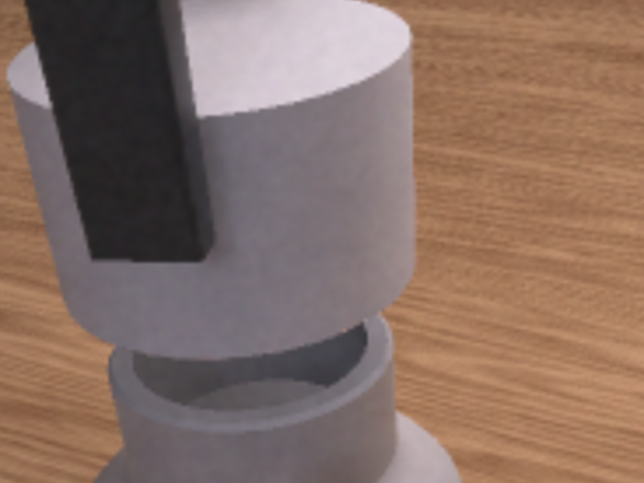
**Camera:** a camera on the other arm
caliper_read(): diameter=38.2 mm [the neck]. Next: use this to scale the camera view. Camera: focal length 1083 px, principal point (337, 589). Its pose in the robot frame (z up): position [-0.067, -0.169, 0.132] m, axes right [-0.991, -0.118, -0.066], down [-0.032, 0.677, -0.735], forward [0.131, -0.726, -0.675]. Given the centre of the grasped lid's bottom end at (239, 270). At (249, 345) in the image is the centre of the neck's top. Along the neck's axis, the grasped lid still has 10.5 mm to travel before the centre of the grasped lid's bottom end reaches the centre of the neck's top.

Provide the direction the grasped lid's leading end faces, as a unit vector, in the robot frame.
[0.00, 0.00, -1.00]
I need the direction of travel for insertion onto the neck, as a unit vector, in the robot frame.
[0.00, 0.00, -1.00]
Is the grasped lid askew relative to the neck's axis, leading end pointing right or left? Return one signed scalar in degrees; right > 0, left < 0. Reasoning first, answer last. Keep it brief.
Leading end at (239, 270)
20 mm back along its center line: (217, 105)
If it were straight, that would be at (217, 106)
The difference has a component of 0.2 px right
At about 8.79 px/mm, that's 0.2 / 8.79 = 0.0 mm
Its back end leans asin(0.0 / 20) = 0° that way
So: 0
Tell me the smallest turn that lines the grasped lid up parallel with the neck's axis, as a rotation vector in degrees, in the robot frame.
[0, 0, 0]
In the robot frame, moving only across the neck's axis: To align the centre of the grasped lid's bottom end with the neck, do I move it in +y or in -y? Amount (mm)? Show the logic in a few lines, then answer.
Move right ≈ 0.0 mm, along [-0.97, -0.24, 0.00]
Move away from the camera ≈ -0.4 mm, along [0.24, -0.97, 0.00]
y: 0.0 × -0.24 + -0.4 × -0.97 = 0.4 mm
So: +y, 0.4 mm
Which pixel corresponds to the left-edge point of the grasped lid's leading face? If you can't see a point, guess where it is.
(64, 290)
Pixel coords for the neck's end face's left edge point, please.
(111, 362)
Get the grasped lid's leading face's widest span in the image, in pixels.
351 px
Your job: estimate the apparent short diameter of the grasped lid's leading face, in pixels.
158 px
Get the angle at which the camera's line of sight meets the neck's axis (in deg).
61°
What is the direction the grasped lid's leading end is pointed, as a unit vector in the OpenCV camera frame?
[0.06, 0.74, 0.67]
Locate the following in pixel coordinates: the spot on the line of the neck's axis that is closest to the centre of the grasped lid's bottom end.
(239, 271)
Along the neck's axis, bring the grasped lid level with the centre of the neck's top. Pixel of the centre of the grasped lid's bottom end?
(249, 343)
